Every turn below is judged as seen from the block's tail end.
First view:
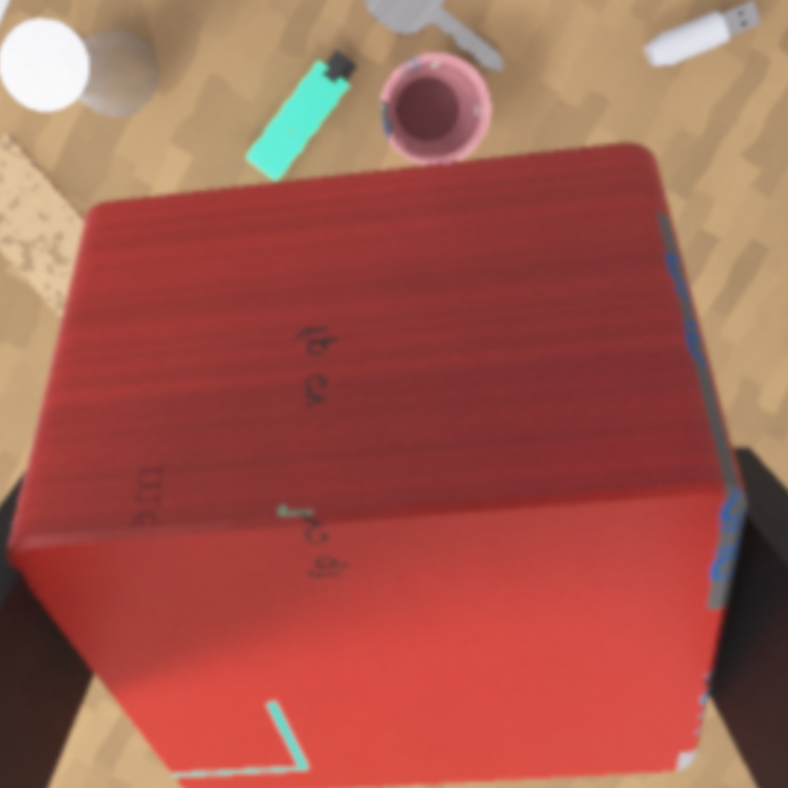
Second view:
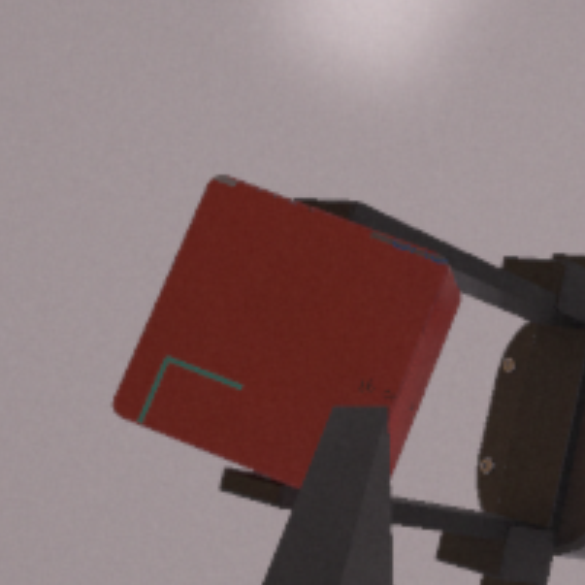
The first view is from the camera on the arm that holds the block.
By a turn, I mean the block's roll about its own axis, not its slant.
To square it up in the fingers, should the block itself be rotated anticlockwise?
no

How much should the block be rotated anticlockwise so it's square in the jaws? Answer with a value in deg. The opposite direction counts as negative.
-8
